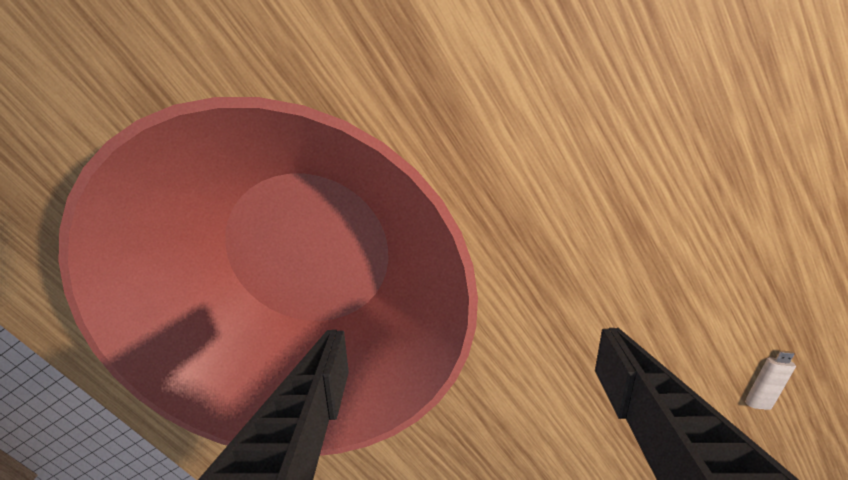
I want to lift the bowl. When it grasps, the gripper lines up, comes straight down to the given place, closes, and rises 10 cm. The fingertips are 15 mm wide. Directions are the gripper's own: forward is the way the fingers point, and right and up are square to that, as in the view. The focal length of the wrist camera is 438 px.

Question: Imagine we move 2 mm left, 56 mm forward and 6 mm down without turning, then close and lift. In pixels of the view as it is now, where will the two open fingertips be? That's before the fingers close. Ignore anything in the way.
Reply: (366, 274) and (541, 273)

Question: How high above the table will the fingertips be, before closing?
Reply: 51 mm

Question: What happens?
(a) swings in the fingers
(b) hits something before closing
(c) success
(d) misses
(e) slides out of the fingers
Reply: a

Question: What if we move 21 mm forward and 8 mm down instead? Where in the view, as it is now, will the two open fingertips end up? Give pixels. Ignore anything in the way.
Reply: (360, 329) and (572, 328)

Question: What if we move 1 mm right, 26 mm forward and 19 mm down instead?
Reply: (368, 348) and (568, 347)

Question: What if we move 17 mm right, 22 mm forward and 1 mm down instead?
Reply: (409, 311) and (626, 309)
